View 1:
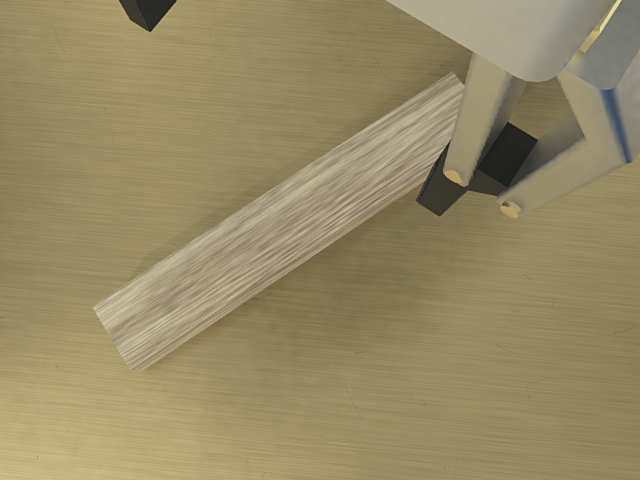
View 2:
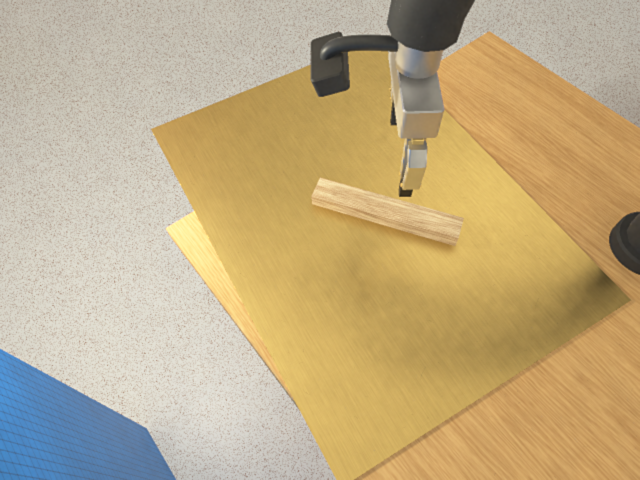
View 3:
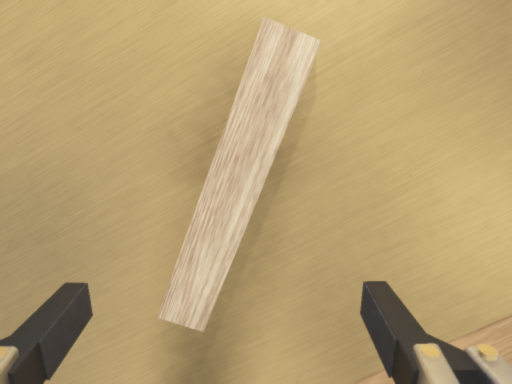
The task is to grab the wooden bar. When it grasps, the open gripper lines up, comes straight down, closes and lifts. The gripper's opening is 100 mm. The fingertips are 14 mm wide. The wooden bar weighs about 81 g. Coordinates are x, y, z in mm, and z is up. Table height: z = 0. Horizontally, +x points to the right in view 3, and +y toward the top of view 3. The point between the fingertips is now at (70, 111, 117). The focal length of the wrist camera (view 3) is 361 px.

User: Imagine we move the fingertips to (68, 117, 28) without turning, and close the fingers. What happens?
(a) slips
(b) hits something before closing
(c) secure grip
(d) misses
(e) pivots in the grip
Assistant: d

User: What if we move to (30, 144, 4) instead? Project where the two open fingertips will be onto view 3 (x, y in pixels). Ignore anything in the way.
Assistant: (95, 150) and (252, 149)

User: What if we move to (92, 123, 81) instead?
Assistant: (169, 229) and (389, 228)

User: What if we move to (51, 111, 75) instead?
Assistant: (88, 247) and (296, 246)

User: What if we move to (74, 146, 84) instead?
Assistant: (119, 182) and (353, 182)
